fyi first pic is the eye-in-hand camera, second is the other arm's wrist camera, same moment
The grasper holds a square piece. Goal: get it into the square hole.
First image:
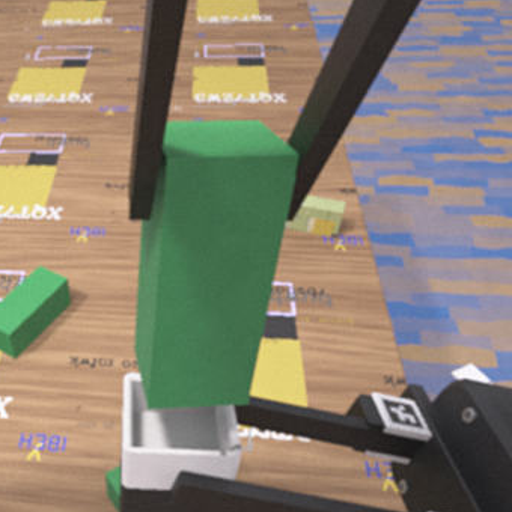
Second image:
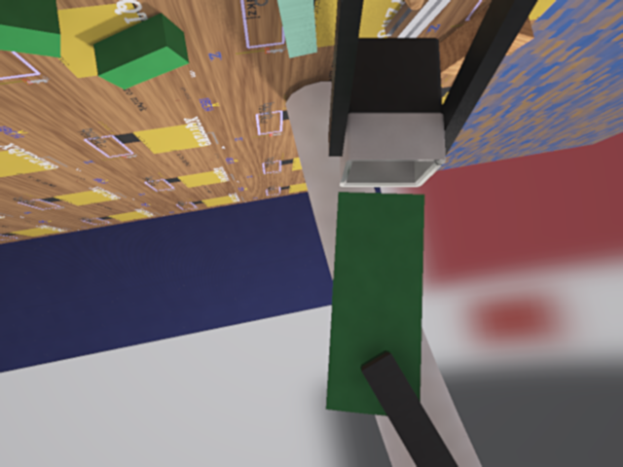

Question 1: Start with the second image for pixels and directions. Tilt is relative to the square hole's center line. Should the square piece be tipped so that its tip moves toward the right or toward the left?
Its tip should move toward the left.
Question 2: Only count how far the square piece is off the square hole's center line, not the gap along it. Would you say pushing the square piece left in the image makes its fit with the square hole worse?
Yes
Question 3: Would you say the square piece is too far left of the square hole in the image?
Yes
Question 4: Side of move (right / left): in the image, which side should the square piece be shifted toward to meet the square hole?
Right
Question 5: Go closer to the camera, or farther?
Farther.
